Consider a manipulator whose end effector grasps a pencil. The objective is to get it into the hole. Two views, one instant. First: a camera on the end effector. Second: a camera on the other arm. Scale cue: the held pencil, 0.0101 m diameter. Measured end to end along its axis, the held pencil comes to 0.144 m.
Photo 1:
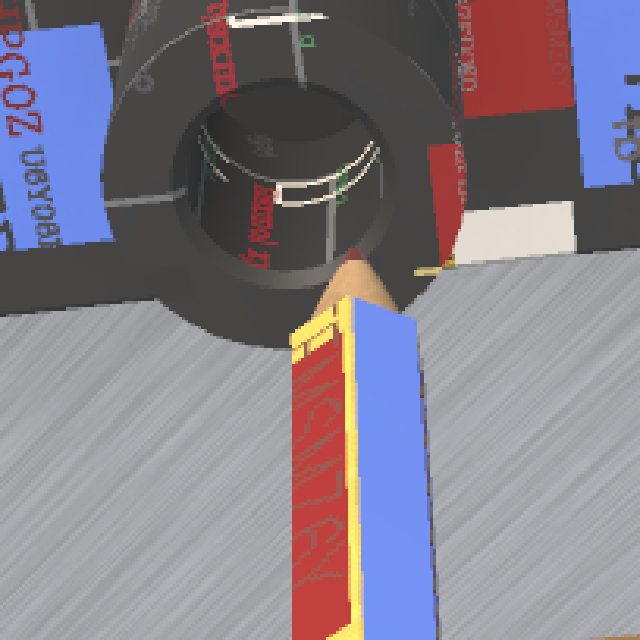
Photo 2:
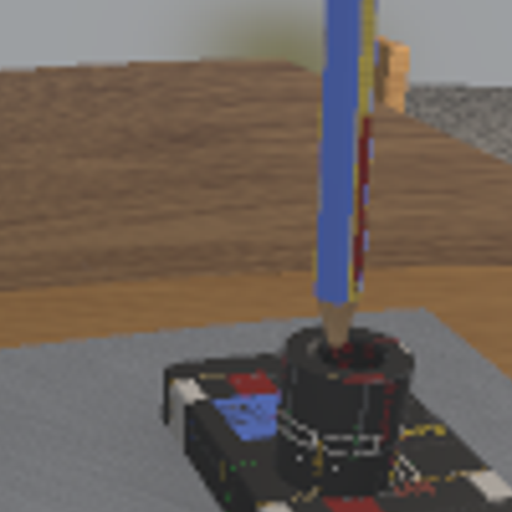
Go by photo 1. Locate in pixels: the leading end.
(354, 253)

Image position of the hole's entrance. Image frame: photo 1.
(284, 186)

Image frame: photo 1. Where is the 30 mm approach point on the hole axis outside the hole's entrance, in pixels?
(268, 384)

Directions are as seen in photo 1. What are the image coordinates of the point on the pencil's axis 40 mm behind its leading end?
(365, 578)

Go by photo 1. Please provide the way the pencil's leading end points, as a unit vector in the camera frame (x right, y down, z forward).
[-0.03, -0.65, 0.76]

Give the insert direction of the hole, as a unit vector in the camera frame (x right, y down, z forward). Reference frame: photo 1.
[0.00, -0.59, 0.80]

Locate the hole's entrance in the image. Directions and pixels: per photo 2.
(349, 352)

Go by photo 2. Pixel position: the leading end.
(335, 358)

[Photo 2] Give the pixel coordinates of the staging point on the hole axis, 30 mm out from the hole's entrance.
(366, 211)

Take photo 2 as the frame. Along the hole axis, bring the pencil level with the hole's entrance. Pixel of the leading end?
(334, 364)

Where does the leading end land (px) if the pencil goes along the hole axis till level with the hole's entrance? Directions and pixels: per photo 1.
(354, 245)

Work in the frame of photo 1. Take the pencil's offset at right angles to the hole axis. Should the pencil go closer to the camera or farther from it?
Closer

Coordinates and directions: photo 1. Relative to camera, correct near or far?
Near

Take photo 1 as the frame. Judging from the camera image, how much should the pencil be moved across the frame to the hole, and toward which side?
5 mm toward the left

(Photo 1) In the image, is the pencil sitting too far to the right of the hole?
Yes

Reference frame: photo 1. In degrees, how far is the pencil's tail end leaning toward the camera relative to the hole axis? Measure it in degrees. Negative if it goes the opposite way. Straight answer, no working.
-4.1

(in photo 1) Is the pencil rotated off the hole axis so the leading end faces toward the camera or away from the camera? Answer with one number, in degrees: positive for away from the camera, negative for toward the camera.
-4.1

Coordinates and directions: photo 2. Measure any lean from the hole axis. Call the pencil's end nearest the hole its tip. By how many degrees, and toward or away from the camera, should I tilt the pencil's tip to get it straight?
3.2 degrees, toward the camera.

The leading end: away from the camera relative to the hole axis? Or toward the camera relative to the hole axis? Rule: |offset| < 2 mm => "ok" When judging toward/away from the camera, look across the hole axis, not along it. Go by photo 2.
Toward

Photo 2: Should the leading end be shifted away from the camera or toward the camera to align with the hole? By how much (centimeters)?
Away, 0.6 cm
